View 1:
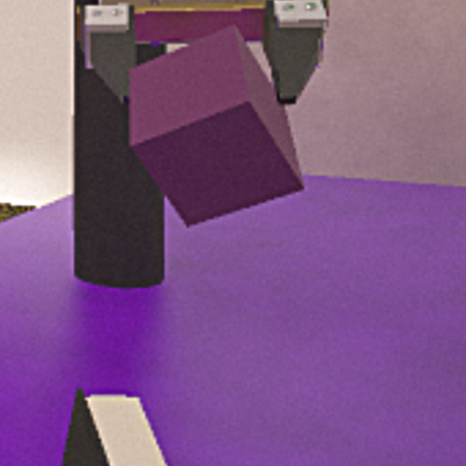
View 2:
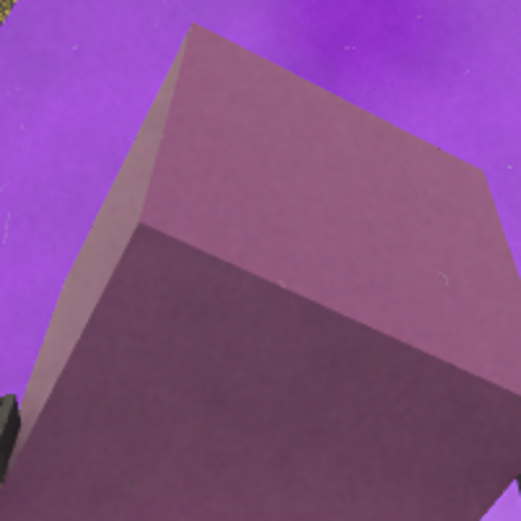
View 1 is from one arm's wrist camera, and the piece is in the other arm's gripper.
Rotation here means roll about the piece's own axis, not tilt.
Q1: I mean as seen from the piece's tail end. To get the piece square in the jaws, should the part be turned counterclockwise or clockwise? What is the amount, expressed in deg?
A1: Counterclockwise, 28.2 degrees
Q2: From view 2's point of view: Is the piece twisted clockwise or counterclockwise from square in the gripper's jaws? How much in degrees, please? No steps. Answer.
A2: Clockwise, 28.2 degrees
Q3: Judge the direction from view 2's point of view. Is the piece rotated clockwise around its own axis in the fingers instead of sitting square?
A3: Yes
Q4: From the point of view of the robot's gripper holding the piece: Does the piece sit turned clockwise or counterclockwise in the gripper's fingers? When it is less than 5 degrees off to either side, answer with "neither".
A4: Clockwise
